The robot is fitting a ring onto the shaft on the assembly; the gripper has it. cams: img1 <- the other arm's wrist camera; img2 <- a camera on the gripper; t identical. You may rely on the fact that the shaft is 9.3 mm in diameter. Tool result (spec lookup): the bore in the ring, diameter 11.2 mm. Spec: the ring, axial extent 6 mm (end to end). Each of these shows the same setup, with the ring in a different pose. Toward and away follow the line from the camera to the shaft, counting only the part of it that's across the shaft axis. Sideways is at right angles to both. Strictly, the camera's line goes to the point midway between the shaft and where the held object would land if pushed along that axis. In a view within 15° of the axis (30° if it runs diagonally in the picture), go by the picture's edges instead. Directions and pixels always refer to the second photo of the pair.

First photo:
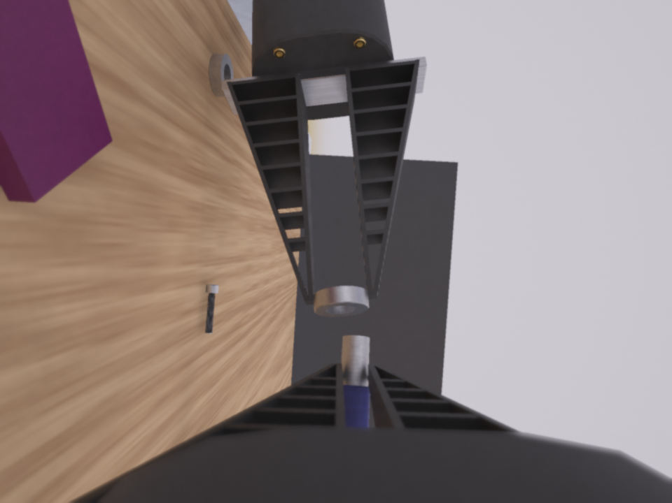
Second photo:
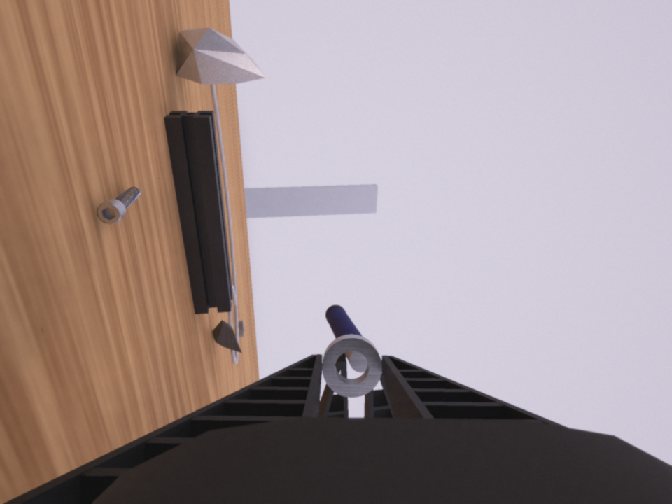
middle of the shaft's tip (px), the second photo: (361, 360)

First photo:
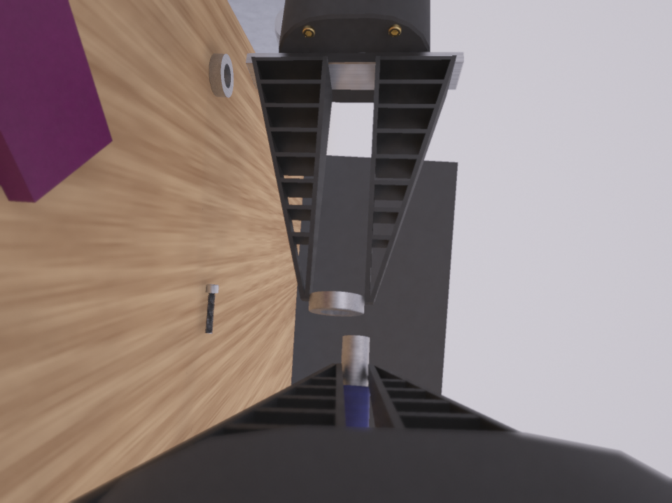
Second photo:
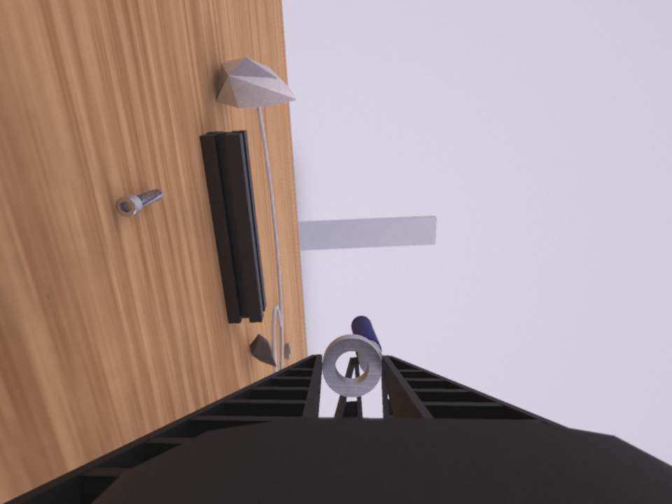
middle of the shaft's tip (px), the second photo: (371, 361)

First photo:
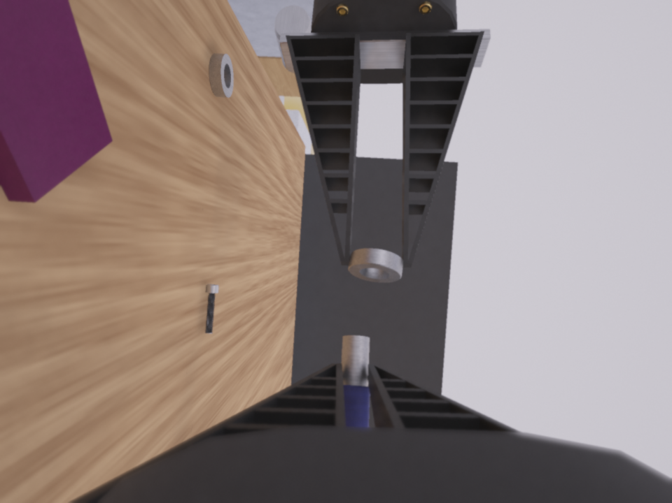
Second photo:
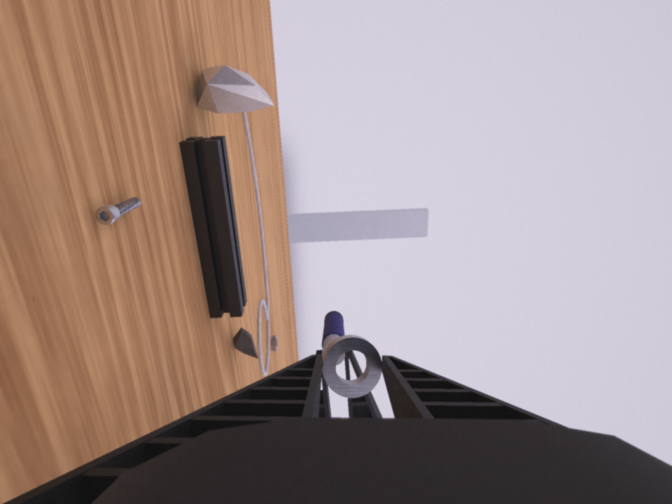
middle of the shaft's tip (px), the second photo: (333, 354)
